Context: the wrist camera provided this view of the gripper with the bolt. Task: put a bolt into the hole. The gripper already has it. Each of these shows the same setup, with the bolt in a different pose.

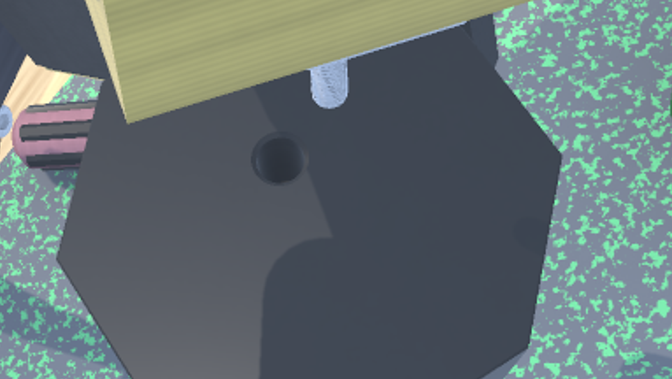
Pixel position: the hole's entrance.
[280, 158]

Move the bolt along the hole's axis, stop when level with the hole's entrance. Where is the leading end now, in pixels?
[331, 139]

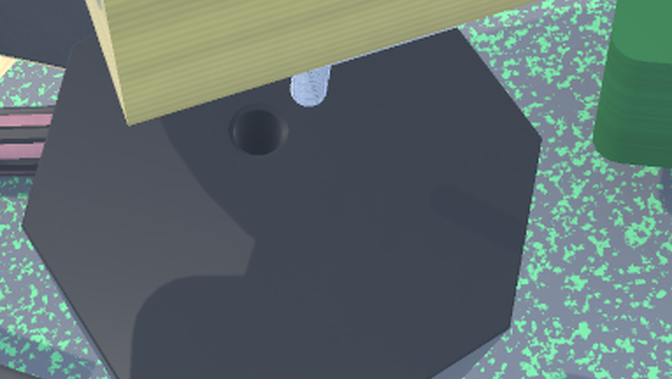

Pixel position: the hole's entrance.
[258, 130]

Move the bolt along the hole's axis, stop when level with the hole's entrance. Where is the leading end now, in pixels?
[303, 128]

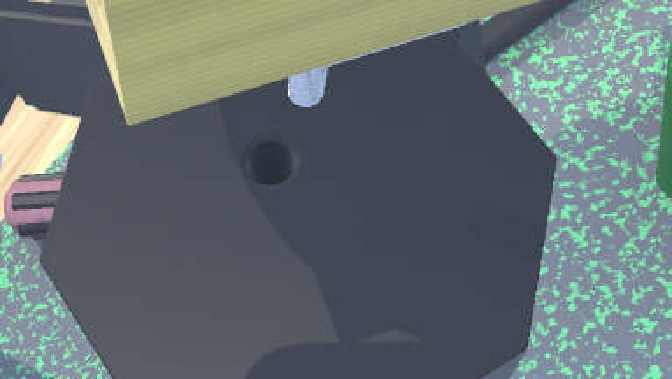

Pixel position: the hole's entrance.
[270, 160]

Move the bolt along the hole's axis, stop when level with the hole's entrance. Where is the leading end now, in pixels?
[307, 141]

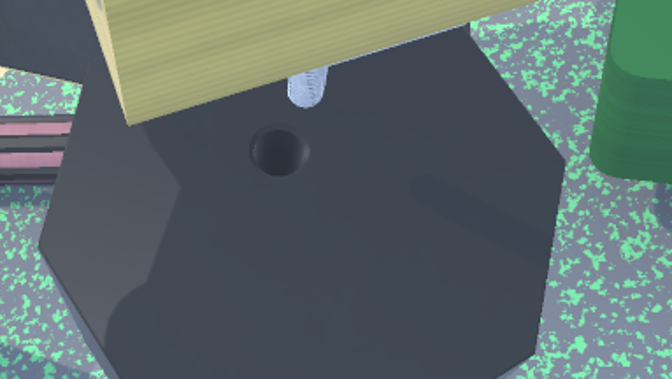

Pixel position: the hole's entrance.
[279, 150]

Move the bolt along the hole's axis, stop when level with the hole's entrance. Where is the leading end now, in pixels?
[300, 125]

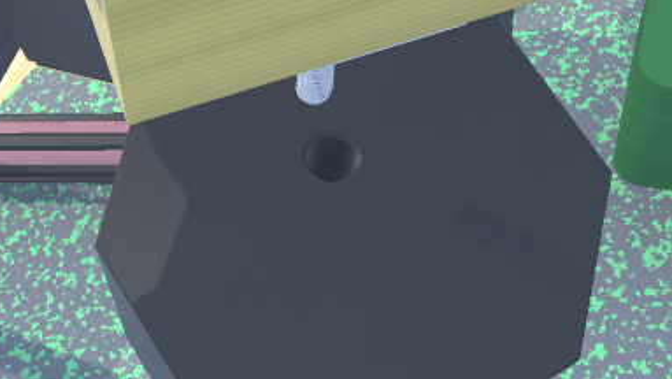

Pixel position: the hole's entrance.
[331, 157]

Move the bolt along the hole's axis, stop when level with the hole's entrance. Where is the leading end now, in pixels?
[306, 132]

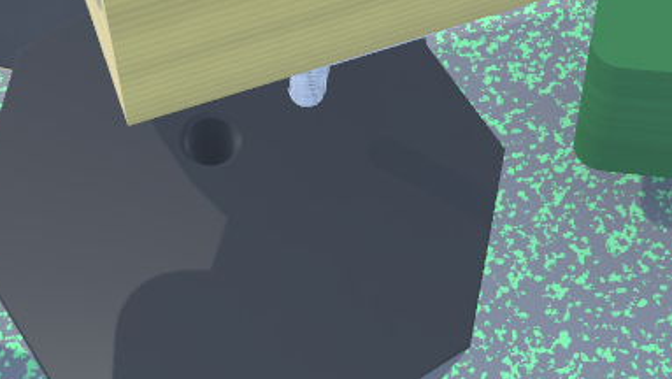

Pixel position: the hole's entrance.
[210, 139]

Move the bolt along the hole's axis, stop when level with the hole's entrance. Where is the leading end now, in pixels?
[303, 112]

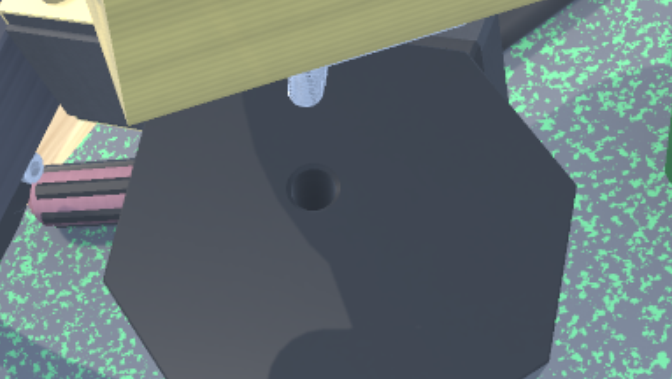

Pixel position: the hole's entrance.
[313, 187]

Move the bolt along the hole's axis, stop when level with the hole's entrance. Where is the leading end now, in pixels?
[310, 182]
